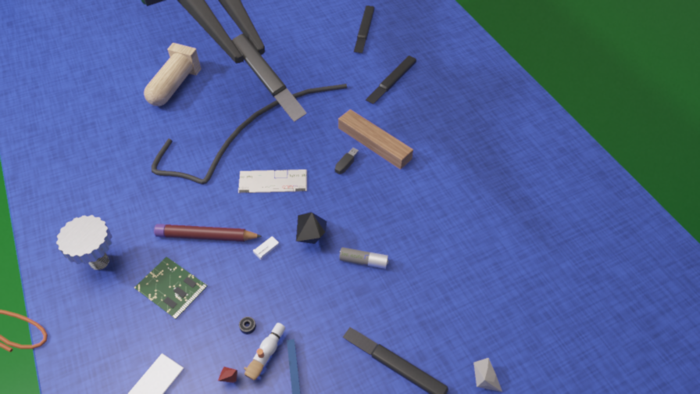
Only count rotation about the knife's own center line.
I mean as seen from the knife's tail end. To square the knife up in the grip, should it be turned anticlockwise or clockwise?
anticlockwise
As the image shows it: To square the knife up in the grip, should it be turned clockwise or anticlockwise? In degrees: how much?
14° clockwise
